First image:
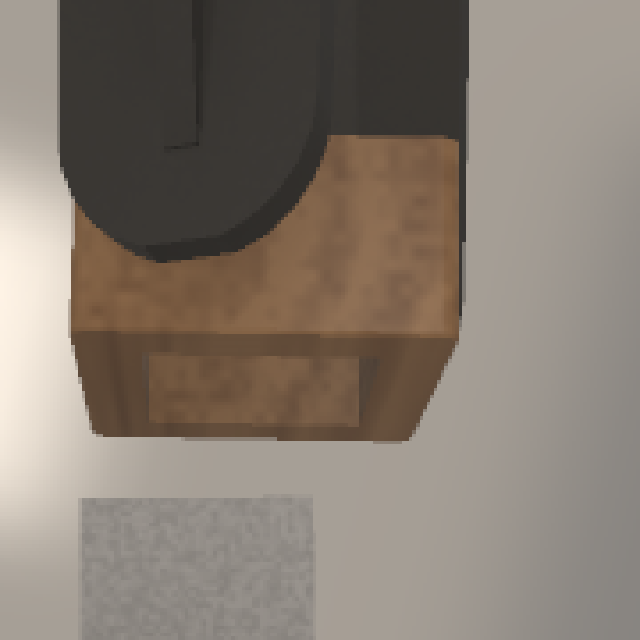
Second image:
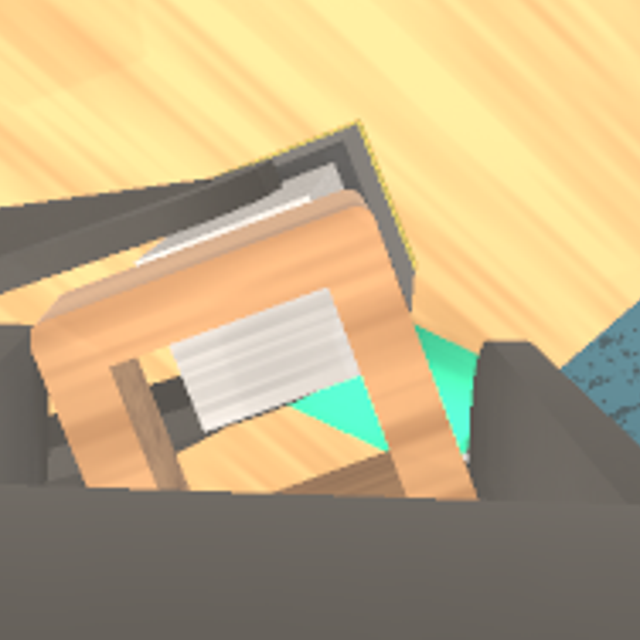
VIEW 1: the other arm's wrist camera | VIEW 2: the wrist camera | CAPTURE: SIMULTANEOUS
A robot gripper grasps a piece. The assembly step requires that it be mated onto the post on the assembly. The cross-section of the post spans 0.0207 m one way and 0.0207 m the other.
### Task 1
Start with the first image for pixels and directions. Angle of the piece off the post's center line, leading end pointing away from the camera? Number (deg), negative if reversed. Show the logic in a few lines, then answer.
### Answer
Leading end at [257, 392]
10 mm back along its center line: [258, 291]
If it were straight, that would be at [256, 288]
The difference has a component of 2.9 px away from the camera
At about 2.75 px/mm, that's 2.9 / 2.75 = 1.1 mm
Its tail end leans asin(1.1 / 10) = 6° that way, so its leading end points toward the camera
Final answer: -6

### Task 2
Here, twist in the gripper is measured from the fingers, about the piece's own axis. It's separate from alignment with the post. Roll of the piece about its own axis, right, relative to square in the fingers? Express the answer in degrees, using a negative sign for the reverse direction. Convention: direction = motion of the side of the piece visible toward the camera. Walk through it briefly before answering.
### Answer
Across its leading end, its midline runs from [81, 389] to [433, 395]
Square in the fingers, that would run from [98, 408] to [430, 374]
So it's rolled about 22° right
Final answer: 22
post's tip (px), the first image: [194, 511]
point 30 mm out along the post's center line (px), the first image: [192, 200]
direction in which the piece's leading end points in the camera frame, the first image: [-0.02, 0.99, -0.15]
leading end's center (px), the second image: [260, 390]
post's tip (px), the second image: [255, 315]
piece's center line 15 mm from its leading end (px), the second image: [259, 425]
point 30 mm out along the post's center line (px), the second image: [217, 376]
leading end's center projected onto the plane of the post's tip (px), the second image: [272, 366]
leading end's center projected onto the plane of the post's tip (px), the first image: [258, 511]

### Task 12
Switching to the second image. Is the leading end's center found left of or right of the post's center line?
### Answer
right

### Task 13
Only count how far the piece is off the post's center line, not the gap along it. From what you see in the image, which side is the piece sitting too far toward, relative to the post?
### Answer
The right
